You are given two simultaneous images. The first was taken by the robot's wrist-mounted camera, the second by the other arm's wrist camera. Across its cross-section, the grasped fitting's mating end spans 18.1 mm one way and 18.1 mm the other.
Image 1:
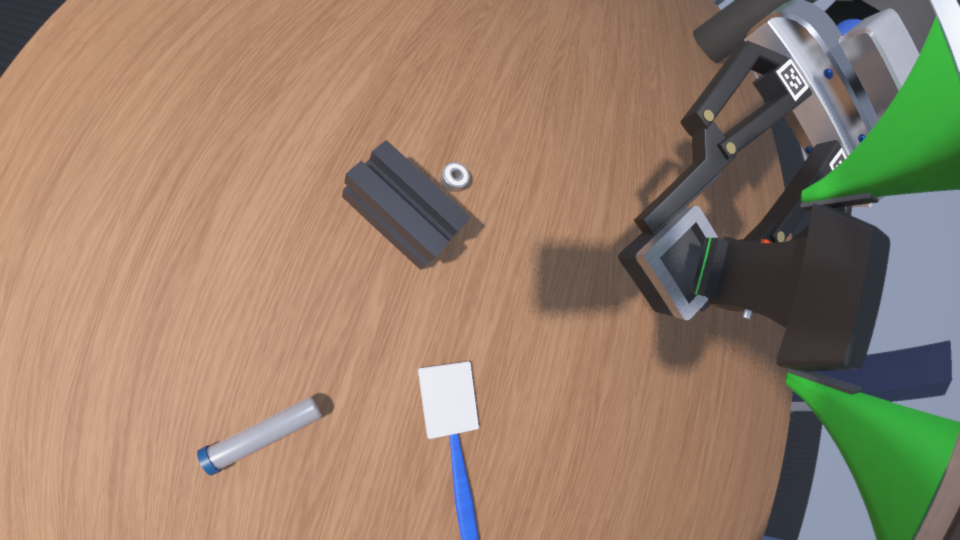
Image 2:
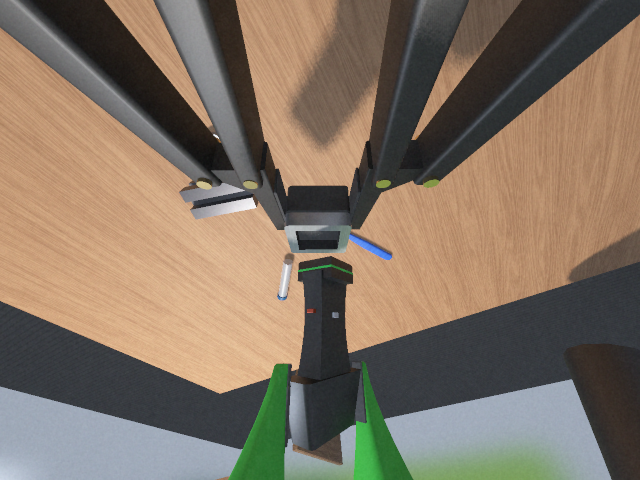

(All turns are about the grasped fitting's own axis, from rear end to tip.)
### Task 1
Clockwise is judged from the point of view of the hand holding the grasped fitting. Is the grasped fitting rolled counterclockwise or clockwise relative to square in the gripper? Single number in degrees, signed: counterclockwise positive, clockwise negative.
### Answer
-11.1
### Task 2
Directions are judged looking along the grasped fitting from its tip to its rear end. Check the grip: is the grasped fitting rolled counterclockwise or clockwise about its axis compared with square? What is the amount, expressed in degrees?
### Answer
11.1 degrees counterclockwise
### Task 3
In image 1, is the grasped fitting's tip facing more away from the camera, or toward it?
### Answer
Away
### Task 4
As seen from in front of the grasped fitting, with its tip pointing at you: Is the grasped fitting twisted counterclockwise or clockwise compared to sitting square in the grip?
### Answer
Counterclockwise
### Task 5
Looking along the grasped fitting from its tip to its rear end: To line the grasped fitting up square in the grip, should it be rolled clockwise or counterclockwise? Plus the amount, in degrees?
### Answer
11.1 degrees clockwise
